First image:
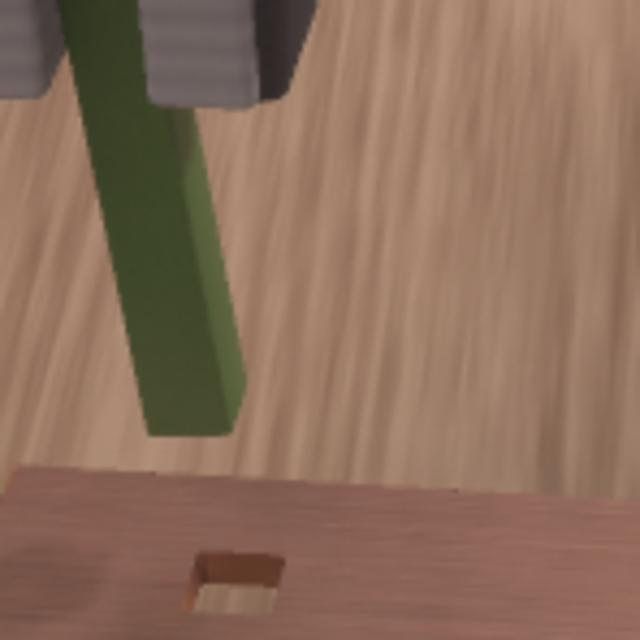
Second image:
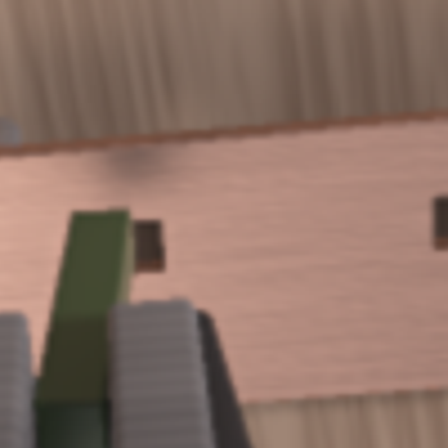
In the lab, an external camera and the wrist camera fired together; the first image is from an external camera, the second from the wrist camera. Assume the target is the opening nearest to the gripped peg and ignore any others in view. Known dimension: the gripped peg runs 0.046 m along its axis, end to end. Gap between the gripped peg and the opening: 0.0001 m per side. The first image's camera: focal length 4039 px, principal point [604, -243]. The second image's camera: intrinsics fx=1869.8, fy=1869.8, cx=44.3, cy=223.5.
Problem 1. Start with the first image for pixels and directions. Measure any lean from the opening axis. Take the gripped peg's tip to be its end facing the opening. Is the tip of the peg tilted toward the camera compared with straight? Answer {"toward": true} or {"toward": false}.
{"toward": true}
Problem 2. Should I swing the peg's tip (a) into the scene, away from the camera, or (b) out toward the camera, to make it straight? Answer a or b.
a
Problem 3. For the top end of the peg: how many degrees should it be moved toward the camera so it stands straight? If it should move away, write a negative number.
+2°
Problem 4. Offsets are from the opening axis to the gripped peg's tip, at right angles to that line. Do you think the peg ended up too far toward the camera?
No
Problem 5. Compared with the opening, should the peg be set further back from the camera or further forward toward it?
Further forward
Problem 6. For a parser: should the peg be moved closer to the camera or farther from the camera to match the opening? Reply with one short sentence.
It should be moved closer to the camera.
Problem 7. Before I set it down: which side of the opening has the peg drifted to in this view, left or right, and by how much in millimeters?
Left, 1.5 millimeters
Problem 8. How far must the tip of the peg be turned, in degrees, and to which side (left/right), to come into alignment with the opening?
5 degrees, left
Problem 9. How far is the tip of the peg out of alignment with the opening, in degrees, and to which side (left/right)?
5 degrees, right
